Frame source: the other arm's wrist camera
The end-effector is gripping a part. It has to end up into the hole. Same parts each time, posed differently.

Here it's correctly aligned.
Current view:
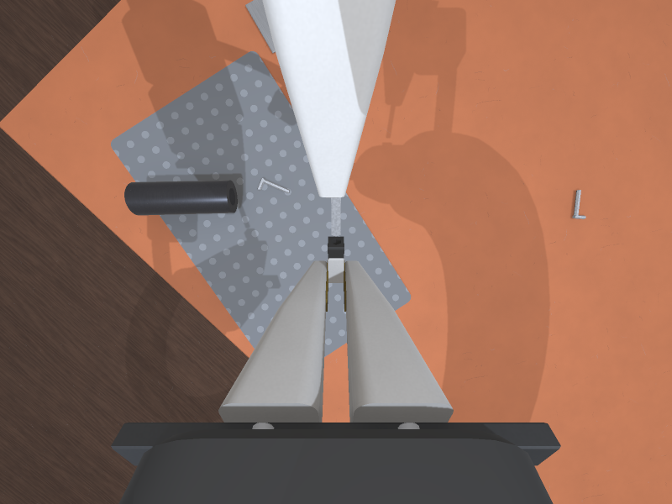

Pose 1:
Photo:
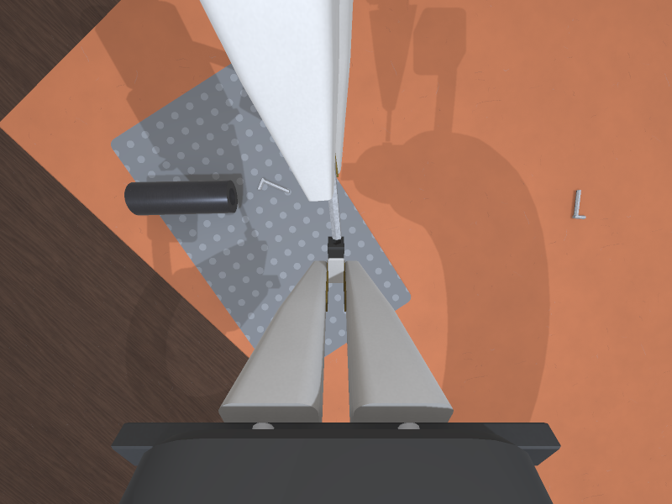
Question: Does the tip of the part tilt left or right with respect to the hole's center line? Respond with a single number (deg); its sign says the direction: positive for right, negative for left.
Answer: 5
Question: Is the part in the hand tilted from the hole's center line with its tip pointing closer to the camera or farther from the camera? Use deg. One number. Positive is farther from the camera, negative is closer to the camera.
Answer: -5
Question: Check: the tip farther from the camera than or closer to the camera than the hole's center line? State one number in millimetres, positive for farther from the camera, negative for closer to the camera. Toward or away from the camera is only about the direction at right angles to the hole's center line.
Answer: 1.5
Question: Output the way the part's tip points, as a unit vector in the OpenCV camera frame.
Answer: [0.09, 0.84, 0.53]

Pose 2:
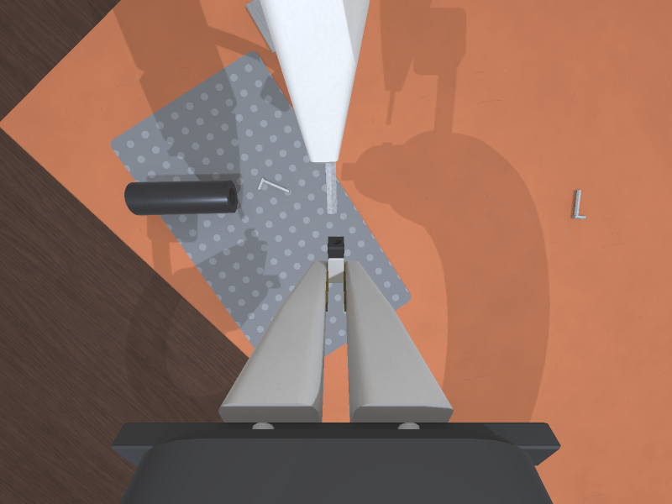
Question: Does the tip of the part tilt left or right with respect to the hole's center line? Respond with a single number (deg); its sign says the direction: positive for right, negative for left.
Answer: 1
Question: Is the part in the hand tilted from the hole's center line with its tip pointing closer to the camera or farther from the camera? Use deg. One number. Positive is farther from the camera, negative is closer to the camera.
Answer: -1
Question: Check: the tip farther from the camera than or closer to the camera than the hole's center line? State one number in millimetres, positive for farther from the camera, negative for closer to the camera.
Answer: 0.2
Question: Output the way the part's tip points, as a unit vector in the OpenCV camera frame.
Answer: [0.02, 0.80, 0.60]

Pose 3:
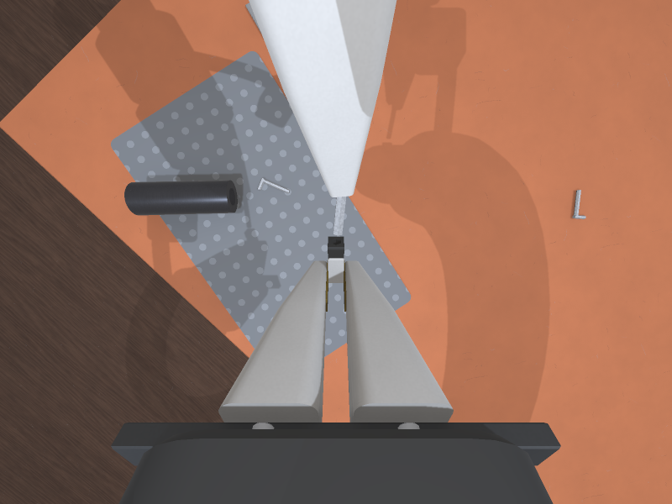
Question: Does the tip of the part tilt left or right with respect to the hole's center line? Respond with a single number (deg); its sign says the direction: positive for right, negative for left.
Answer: -5
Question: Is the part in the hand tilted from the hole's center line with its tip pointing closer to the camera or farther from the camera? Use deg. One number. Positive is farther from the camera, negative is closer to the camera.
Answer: -10
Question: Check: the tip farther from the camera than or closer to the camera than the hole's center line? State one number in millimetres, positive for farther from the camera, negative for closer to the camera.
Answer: 1.0
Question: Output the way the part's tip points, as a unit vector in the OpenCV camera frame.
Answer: [-0.09, 0.88, 0.46]

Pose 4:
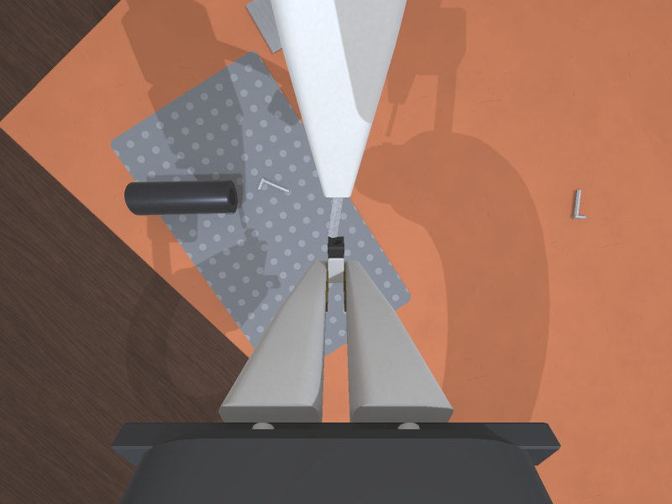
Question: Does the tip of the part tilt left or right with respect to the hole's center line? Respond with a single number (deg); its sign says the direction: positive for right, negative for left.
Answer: -7
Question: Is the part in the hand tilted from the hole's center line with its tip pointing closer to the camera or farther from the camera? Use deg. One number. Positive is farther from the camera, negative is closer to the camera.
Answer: 0
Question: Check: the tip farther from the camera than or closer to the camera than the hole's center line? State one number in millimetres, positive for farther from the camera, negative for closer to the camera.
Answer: -3.3
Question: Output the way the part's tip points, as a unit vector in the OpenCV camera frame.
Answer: [-0.12, 0.79, 0.61]

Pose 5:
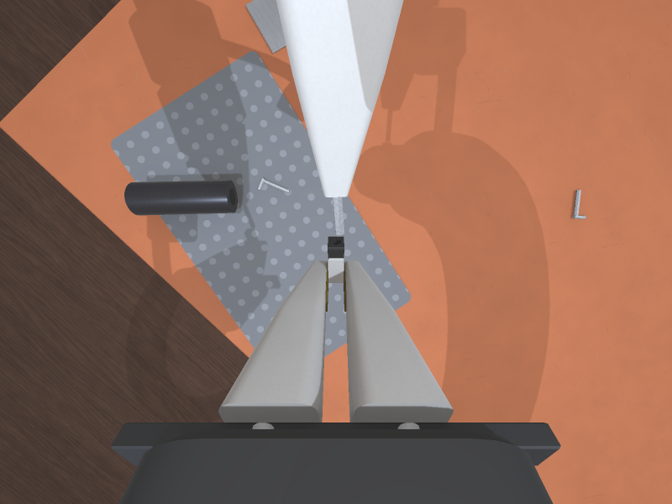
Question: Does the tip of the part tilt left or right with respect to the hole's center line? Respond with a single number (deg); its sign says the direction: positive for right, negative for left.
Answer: 5
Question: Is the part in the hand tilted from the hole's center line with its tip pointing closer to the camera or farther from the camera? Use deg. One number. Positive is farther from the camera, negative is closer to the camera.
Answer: -4
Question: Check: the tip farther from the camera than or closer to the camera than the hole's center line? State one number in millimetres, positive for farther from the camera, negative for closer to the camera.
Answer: 6.1
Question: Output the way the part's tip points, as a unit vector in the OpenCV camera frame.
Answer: [0.08, 0.82, 0.56]

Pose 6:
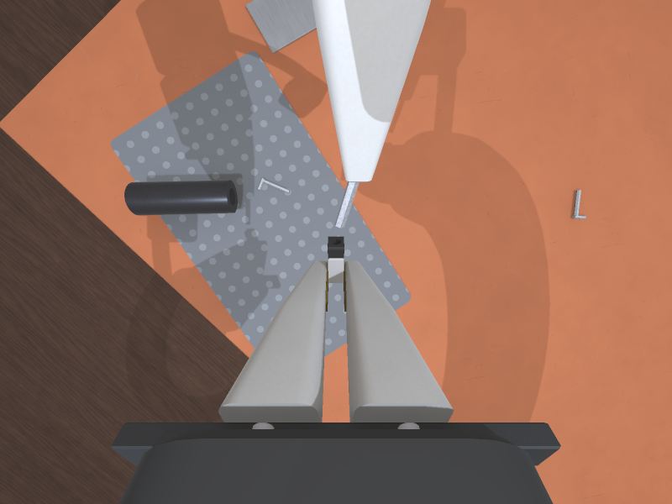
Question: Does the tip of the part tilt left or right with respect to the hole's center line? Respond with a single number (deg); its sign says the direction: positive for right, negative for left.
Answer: -16
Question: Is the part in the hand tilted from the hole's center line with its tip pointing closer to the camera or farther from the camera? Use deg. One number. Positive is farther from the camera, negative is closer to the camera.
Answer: -5
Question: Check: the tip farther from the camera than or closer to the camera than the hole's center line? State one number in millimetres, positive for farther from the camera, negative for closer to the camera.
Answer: -0.1
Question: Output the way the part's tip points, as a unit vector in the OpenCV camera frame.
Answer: [-0.27, 0.80, 0.53]

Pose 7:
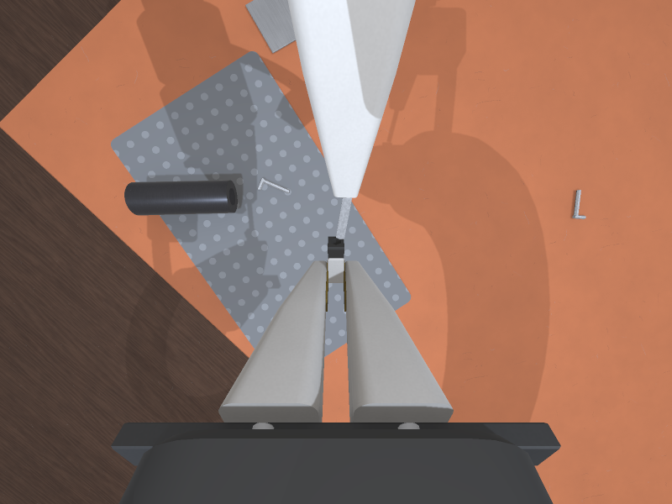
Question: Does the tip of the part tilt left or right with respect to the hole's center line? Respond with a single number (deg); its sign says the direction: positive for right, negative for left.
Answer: -9
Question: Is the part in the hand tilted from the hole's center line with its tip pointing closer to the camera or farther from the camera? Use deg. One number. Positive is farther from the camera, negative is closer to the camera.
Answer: -9
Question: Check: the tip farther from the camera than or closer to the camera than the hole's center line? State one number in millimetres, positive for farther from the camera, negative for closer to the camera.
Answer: 2.5
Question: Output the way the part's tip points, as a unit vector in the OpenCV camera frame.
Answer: [-0.15, 0.86, 0.48]
